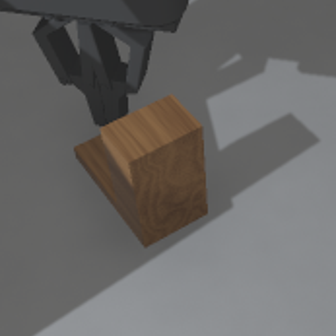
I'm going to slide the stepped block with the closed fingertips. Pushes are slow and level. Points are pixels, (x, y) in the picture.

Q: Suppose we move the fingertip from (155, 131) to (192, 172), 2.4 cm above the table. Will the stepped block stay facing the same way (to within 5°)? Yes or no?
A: No
